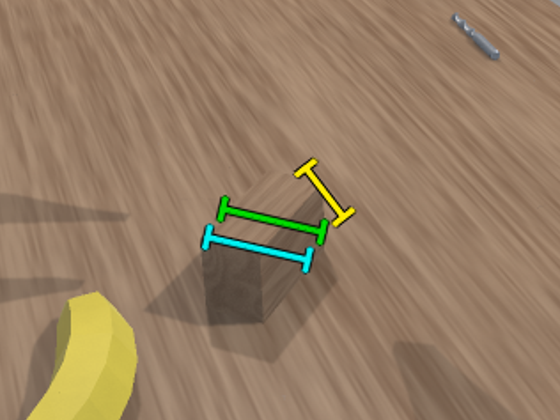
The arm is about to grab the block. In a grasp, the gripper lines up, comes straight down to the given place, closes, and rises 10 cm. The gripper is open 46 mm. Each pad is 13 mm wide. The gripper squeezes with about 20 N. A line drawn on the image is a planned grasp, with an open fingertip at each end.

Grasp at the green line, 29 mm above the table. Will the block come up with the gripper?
Yes.
